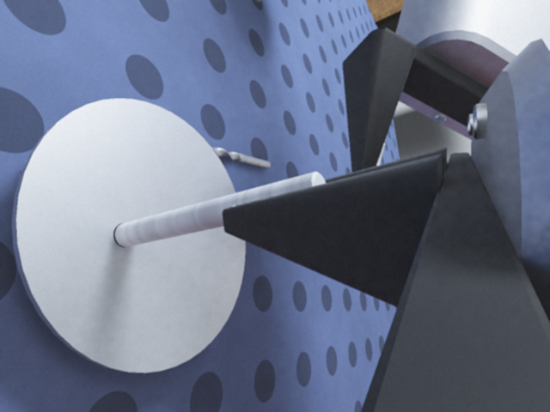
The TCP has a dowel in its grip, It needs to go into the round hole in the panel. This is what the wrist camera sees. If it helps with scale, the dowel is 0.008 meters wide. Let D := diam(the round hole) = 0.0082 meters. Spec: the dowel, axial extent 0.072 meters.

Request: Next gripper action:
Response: It's lined up and straight, so push it straight in.
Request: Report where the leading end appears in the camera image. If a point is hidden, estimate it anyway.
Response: (124, 235)
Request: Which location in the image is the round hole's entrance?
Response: (124, 235)
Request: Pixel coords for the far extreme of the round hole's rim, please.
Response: (134, 232)
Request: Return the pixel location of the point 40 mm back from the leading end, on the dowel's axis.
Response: (216, 213)
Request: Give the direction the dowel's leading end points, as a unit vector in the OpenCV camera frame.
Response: [-0.85, 0.20, 0.49]
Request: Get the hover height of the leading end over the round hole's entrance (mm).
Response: 0.2 mm
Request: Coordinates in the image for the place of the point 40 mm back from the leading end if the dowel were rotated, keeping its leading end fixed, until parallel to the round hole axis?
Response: (216, 213)
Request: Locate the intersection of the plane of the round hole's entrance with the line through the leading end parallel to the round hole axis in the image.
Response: (124, 235)
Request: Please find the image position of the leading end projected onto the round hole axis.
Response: (124, 235)
